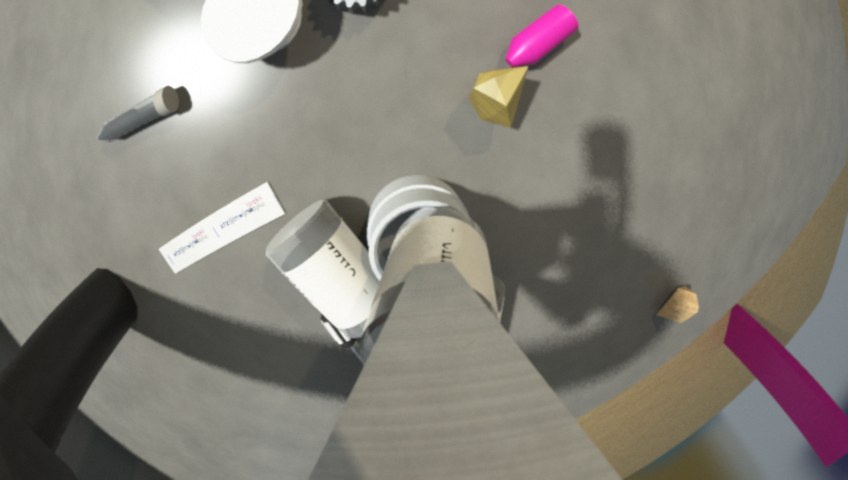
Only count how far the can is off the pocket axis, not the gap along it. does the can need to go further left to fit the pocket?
yes

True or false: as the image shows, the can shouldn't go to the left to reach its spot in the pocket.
False

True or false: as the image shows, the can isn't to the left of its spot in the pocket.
True

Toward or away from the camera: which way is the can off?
Toward the camera

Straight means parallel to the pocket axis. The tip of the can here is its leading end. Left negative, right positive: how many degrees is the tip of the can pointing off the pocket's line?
11°

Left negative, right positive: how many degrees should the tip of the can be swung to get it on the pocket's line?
-11°

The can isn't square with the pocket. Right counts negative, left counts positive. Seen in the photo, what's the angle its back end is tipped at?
11°
